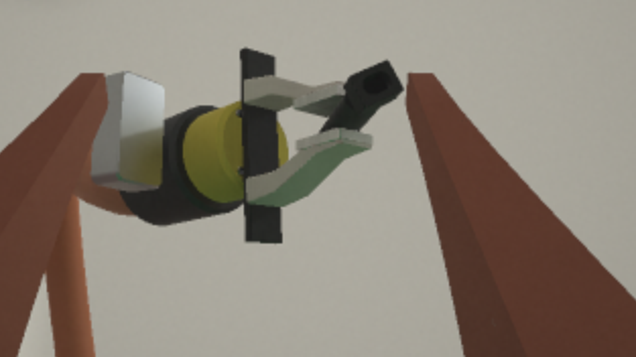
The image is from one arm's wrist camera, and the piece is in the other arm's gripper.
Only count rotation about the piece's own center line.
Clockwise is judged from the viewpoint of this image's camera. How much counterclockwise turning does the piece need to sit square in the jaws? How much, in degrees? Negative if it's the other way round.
-24

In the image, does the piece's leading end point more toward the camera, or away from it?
Toward

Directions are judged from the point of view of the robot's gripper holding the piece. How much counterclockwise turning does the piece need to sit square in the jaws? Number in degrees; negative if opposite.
24
